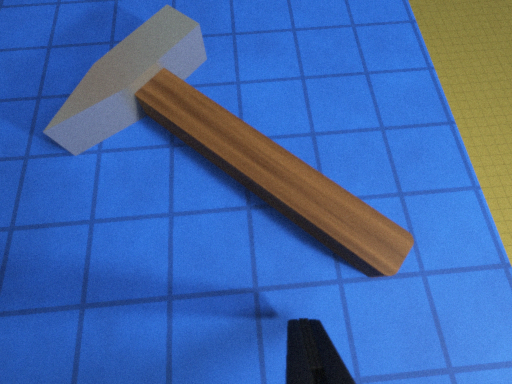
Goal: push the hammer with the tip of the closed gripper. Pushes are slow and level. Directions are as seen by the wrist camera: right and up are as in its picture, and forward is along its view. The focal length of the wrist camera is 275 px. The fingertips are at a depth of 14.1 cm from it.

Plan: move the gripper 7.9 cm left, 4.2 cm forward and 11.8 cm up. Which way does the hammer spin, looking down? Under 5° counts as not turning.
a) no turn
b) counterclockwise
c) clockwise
b

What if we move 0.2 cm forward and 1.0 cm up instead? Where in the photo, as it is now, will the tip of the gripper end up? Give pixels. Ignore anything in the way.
(302, 304)

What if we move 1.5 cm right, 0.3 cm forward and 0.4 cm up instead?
(331, 317)
